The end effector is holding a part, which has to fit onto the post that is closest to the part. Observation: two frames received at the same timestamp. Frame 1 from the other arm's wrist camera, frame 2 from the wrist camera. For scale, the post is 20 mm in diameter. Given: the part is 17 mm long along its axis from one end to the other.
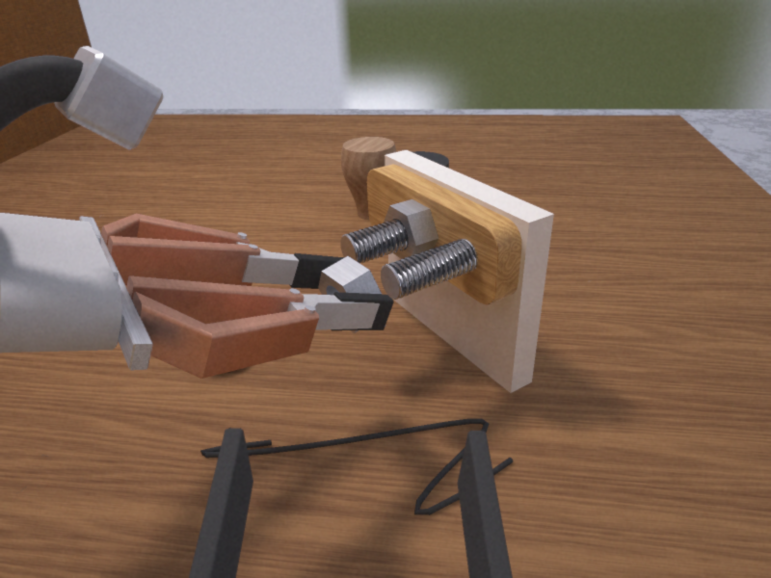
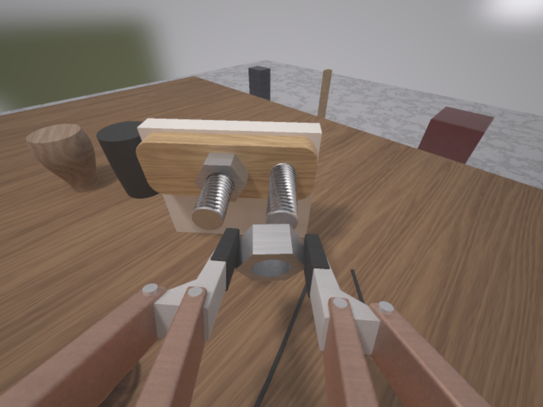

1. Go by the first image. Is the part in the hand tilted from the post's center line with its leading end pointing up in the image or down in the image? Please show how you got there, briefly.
Leading end at [363, 286]
10 mm back along its center line: [348, 296]
If it were straight, that would be at [347, 292]
The difference has a component of 3.7 px down in the image
At about 1.92 px/mm, that's 3.7 / 1.92 = 1.9 mm
Its rear end leans asin(1.9 / 10) = 11° that way, so its leading end points up in the image
Answer: Up

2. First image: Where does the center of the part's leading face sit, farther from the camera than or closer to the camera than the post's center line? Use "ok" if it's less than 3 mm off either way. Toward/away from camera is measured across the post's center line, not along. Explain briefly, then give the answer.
The first image: leading end at [363, 286], post at [389, 282]
The second image: leading end at [269, 240], post at [281, 223]
Let g be the gap along the axis, d the offset away from the first image's camera, and s the offset downward in the first image
s ≈ -2.3 mm
In the first image it looks 13.5 mm out along the axis: 0.89 g + 0.45 d = 13.5
In the second image it looks -6.3 mm across the axis (right is positive): -0.83 d + 0.56 s = -6.3
Solving: g = 12.1 mm, d = 6.0 mm
Answer: Farther
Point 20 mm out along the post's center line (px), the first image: [356, 294]
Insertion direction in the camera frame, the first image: [0.84, -0.31, 0.44]
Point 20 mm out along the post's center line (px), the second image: [280, 250]
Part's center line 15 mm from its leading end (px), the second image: [271, 265]
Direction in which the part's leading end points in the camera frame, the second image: [-0.05, -0.77, 0.64]
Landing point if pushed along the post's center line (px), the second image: [271, 224]
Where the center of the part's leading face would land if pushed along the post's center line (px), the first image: [383, 280]
